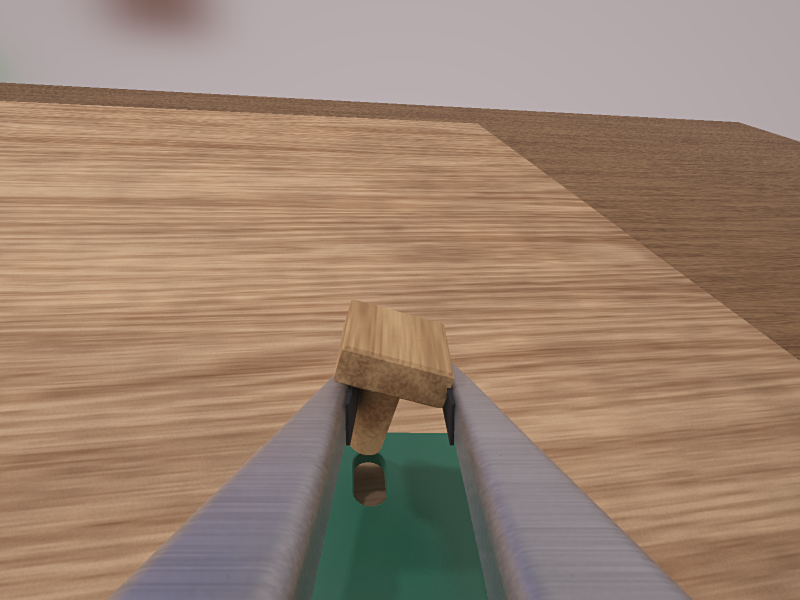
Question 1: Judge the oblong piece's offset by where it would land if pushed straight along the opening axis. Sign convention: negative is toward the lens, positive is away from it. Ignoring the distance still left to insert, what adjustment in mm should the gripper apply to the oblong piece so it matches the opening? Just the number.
-3.6
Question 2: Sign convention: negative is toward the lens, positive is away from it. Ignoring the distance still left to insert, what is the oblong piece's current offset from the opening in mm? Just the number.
3.6
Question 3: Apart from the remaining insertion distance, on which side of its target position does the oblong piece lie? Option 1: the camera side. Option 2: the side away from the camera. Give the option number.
2
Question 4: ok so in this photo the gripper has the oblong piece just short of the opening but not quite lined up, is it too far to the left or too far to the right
too far to the left
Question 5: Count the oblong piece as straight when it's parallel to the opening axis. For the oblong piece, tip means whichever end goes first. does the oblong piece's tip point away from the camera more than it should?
no
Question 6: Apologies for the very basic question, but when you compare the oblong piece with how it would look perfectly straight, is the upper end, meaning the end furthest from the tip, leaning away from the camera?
Yes
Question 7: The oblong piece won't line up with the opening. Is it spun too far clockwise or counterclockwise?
It's spun 5.1° too far clockwise.
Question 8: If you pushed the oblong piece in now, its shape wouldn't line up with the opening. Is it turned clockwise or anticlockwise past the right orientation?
It's turned clockwise past it.
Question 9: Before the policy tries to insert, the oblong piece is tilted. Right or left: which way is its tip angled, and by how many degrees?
Left, 12.1 degrees
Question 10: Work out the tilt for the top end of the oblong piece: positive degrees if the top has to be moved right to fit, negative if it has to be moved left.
-12.1°
